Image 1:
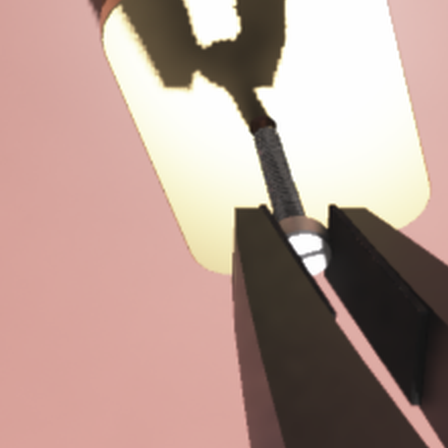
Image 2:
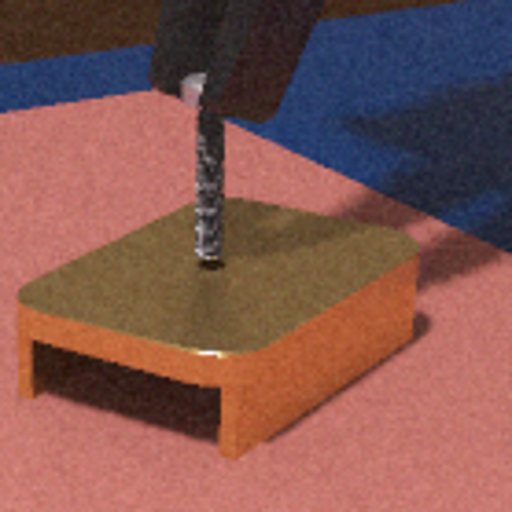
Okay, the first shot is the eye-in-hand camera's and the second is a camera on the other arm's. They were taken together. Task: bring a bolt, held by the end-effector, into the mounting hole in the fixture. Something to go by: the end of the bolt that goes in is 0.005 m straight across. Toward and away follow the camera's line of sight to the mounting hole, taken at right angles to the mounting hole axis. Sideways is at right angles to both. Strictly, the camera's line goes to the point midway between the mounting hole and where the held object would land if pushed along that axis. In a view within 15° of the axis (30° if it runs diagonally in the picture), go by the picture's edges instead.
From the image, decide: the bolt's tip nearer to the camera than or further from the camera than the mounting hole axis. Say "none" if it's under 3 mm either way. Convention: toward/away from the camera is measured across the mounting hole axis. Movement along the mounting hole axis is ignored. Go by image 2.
none
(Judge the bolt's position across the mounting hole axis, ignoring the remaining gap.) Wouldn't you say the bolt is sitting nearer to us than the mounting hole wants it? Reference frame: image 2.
Yes
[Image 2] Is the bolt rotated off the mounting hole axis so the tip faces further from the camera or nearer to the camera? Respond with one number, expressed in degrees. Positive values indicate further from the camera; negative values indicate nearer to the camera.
-1.0
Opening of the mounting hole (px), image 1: (262, 127)
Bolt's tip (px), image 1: (266, 137)
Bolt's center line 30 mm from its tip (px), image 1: (301, 254)
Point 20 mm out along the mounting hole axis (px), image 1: (286, 199)
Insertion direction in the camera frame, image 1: [0.00, -0.52, 0.86]
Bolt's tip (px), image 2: (208, 255)
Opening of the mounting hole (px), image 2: (211, 264)
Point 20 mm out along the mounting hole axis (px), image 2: (214, 151)
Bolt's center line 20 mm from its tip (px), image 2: (210, 141)
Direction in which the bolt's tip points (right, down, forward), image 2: [0.03, 0.89, 0.45]
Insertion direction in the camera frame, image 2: [0.02, 0.89, 0.46]
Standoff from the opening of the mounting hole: 1.9 mm
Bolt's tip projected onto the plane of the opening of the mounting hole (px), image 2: (208, 266)
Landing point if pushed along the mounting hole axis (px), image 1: (264, 131)
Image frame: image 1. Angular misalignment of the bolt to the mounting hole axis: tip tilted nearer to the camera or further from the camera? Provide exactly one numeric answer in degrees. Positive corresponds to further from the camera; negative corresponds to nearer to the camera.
0.4
